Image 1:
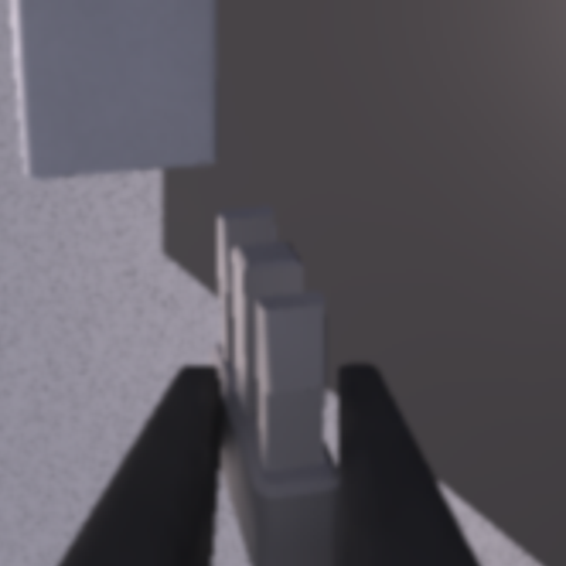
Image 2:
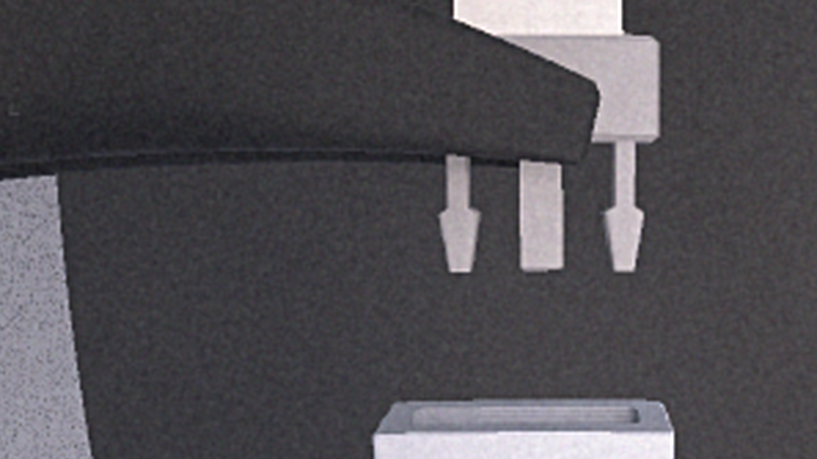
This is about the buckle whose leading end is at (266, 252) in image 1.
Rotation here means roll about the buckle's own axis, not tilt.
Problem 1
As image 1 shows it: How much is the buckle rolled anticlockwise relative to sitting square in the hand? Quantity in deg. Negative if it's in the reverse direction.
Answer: +15
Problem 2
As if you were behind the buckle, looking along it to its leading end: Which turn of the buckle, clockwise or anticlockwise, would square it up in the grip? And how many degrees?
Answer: anticlockwise, 15°
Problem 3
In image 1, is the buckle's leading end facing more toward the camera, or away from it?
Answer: toward
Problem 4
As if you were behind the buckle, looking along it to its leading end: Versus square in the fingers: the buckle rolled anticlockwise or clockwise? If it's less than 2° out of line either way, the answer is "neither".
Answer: clockwise
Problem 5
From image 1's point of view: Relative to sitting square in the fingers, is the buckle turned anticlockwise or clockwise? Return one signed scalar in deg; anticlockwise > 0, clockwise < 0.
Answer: +15
